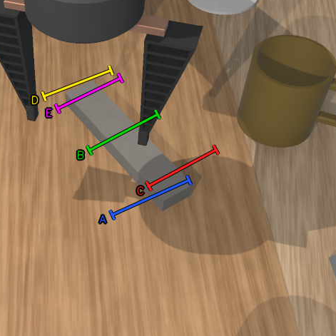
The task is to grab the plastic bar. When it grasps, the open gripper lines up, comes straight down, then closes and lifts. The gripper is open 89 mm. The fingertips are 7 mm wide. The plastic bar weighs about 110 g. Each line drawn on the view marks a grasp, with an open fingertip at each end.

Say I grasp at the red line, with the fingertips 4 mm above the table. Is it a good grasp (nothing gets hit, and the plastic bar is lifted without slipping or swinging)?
No.
